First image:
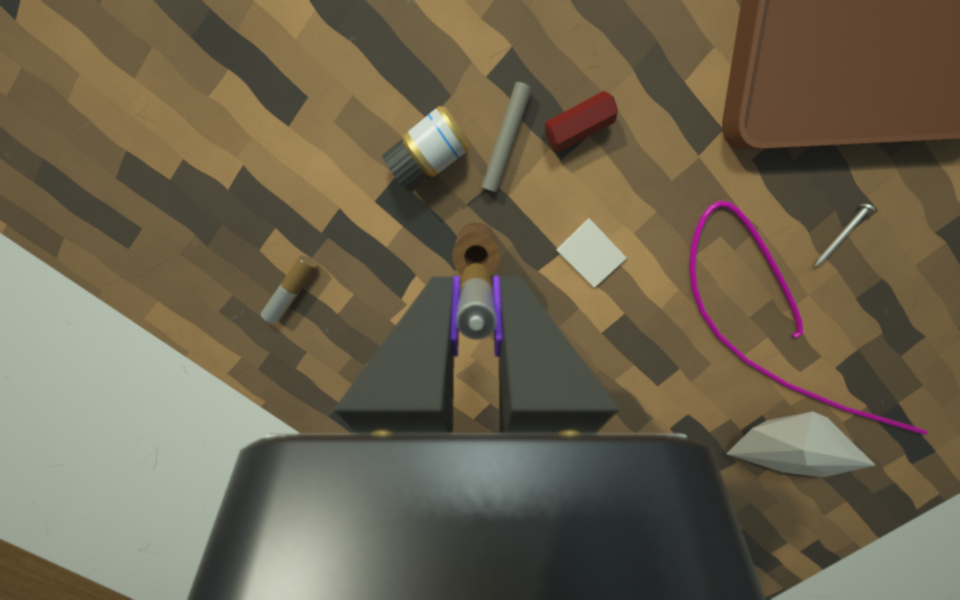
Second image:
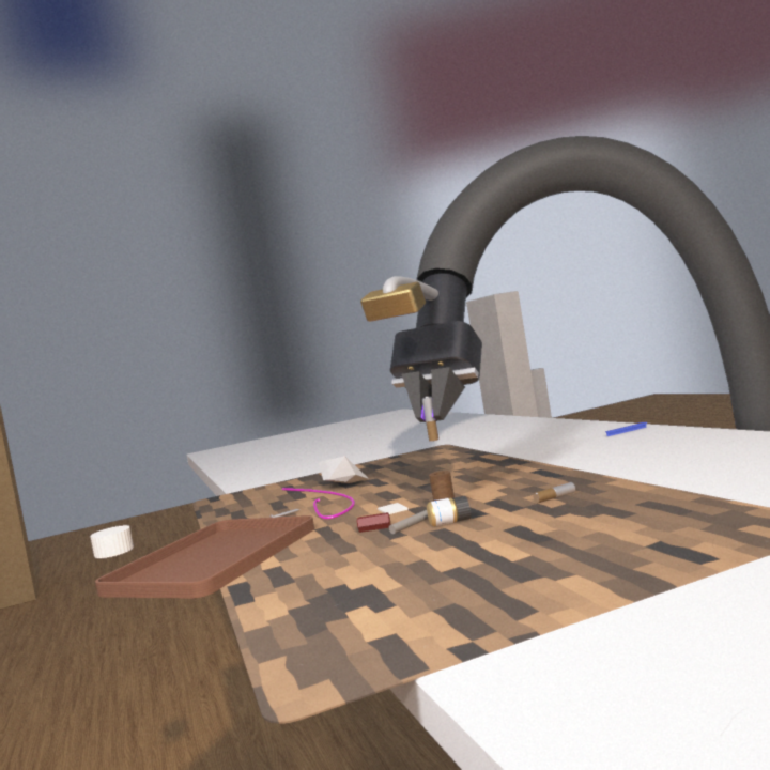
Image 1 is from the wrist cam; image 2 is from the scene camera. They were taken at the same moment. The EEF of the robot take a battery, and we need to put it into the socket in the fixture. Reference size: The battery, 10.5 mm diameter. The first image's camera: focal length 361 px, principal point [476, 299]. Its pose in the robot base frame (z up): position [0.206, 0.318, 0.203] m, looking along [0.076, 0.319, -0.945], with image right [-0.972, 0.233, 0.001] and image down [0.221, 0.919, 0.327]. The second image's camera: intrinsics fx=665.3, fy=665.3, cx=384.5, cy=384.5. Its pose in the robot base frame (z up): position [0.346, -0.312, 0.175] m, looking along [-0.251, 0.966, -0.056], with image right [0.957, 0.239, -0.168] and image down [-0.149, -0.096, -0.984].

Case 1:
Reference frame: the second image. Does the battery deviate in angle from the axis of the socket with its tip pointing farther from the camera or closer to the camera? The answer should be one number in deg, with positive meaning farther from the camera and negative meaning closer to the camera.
0
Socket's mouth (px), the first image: [476, 256]
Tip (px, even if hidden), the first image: [476, 276]
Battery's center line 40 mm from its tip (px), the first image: [476, 316]
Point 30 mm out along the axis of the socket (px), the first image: [476, 273]
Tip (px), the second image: [434, 440]
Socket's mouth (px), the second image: [439, 473]
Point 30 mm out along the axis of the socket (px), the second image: [434, 444]
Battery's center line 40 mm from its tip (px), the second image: [427, 402]
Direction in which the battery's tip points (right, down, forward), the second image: [0.17, 0.98, 0.06]
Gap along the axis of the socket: 34.6 mm
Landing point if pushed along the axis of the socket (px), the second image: [439, 473]
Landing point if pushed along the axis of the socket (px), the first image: [476, 256]
